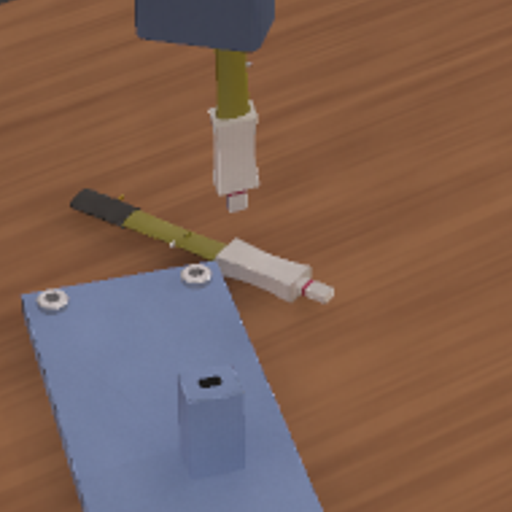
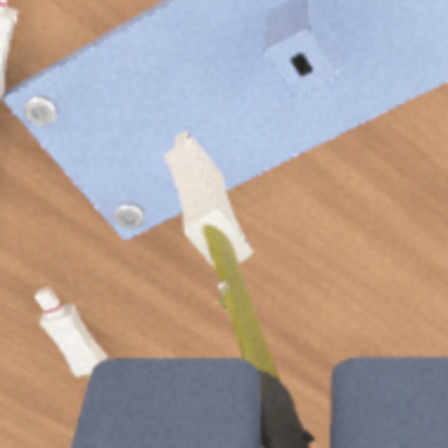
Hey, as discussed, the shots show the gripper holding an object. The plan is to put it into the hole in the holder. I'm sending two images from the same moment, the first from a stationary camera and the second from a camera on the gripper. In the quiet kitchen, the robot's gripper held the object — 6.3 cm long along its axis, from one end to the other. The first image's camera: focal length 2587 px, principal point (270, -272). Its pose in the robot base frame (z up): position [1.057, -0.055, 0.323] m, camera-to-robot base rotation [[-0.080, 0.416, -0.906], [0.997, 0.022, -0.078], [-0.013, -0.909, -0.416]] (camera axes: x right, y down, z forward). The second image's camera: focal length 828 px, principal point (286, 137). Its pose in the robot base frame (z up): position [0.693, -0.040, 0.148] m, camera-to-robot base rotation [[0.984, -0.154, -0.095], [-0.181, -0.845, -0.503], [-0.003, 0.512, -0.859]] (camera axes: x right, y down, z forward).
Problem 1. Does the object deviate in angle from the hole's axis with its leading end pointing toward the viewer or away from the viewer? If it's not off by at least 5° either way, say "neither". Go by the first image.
away
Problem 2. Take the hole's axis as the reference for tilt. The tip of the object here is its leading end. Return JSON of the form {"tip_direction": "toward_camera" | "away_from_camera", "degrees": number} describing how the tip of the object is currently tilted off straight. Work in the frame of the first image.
{"tip_direction": "away_from_camera", "degrees": 15}
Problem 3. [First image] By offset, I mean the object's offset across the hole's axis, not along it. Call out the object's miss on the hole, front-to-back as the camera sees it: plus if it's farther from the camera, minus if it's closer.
+15 mm
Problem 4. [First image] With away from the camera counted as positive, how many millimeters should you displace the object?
-15 mm
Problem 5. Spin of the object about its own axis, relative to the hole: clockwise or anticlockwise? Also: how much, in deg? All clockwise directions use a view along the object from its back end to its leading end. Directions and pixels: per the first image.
Can't tell exactly from this view: probably between 5° clockwise and 24° anticlockwise. A closer look or another angle would help.
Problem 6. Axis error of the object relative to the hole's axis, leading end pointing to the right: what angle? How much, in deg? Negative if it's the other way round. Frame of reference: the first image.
1
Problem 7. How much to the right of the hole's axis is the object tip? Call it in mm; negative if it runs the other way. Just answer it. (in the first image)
6
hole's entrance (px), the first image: (210, 382)
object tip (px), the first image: (237, 206)
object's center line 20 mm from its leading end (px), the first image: (234, 133)
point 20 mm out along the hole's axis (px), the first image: (207, 291)
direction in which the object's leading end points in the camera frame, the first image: [0.02, 0.77, 0.64]
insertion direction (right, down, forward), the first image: [0.01, 0.91, 0.42]
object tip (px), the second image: (186, 143)
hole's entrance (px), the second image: (301, 64)
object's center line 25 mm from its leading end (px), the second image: (218, 241)
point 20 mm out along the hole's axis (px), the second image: (303, 124)
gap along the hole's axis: 27 mm
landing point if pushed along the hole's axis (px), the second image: (203, 59)
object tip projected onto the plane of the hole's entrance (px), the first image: (239, 327)
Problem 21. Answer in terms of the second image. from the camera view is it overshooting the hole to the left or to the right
to the left
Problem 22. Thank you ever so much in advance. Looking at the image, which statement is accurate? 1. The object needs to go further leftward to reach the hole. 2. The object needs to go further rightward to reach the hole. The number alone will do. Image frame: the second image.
2
